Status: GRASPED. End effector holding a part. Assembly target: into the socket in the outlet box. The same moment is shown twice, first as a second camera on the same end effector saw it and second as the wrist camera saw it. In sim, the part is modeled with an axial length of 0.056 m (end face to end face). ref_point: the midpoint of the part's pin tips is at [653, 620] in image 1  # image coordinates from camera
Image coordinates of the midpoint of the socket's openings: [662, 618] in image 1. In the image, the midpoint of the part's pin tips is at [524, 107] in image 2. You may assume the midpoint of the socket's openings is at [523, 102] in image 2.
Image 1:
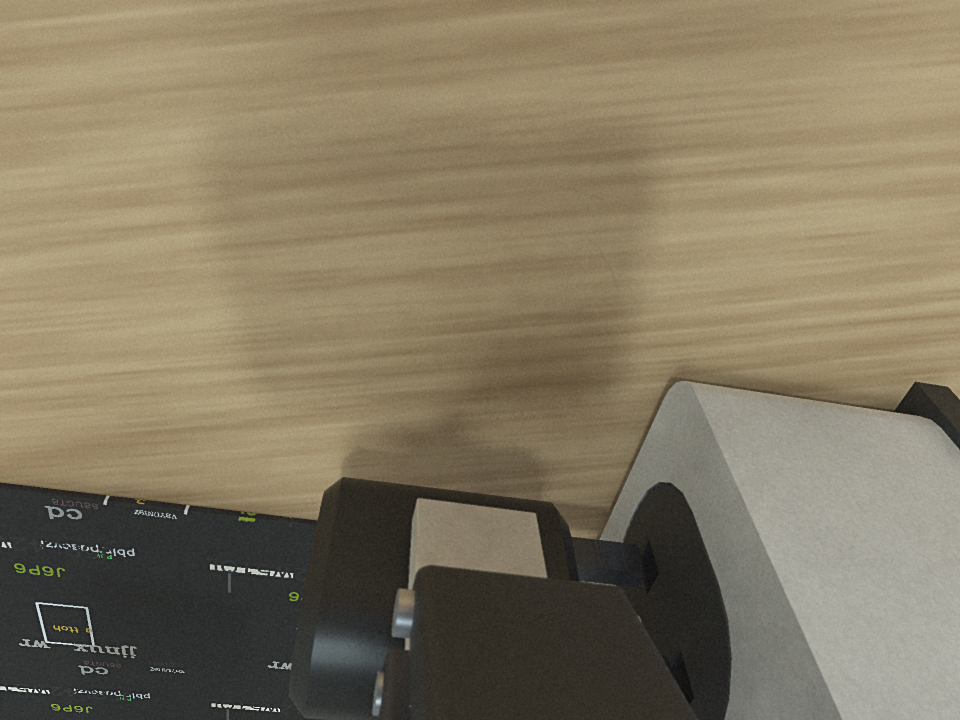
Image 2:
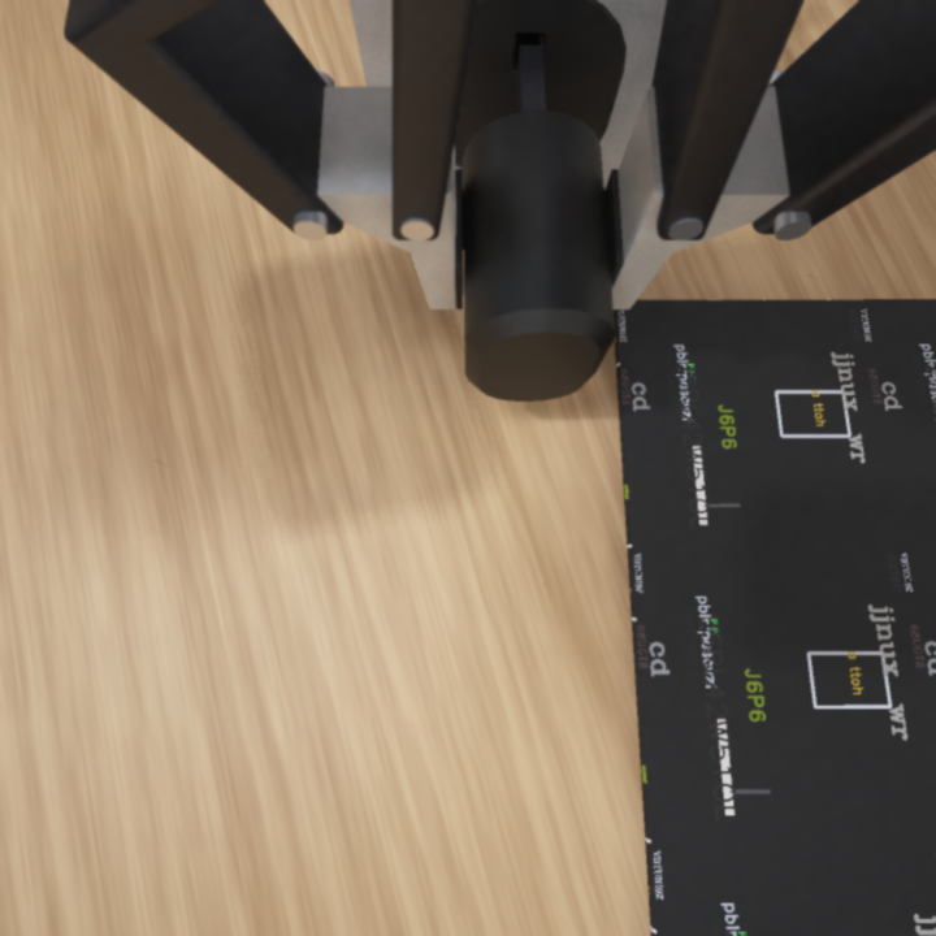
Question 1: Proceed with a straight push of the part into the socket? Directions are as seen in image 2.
Yes. It's lined up and straight, so guide it straight in.

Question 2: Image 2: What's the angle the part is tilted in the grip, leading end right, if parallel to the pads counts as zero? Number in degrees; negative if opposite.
-1
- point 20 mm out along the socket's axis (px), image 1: [546, 607]
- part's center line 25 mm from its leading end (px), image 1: [506, 605]
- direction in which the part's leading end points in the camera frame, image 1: [0.98, 0.14, 0.14]
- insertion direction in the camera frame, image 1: [0.98, 0.14, 0.14]
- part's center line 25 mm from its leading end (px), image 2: [528, 217]
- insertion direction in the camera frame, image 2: [-0.01, -0.97, 0.22]
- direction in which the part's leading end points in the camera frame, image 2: [-0.01, -0.97, 0.22]
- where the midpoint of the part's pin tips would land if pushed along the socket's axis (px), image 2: [523, 100]
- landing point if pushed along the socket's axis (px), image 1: [662, 620]

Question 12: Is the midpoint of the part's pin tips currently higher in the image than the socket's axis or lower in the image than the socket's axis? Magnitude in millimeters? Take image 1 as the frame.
0.3 mm lower

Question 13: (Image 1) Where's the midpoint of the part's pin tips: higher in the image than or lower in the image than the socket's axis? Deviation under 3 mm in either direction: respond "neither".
neither
